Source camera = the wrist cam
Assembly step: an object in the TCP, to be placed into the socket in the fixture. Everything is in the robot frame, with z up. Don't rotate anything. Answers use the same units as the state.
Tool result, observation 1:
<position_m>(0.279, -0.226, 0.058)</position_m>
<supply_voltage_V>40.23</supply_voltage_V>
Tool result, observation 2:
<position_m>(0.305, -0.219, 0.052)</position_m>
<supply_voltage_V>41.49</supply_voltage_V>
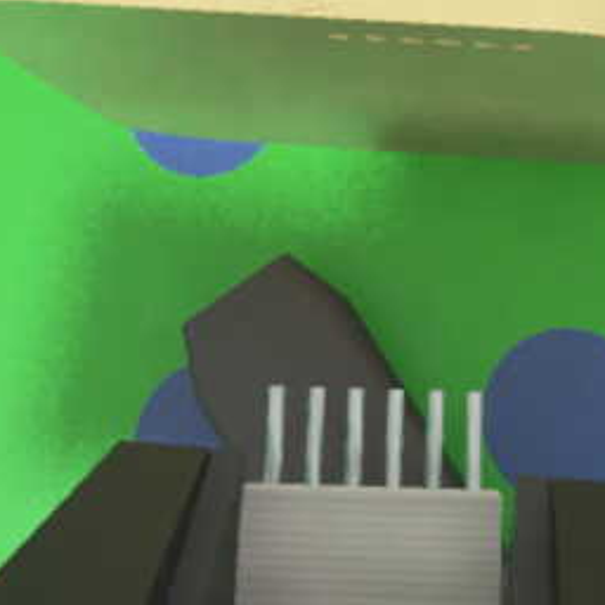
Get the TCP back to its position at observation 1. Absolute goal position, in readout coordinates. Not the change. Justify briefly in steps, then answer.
Now at (0.305, -0.219, 0.052)
Move by (-0.026, -0.007, 0.006)
x: 0.305 - 0.026 = 0.279
y: -0.219 - 0.007 = -0.226
z: 0.052 + 0.006 = 0.058
Final answer: (0.279, -0.226, 0.058)
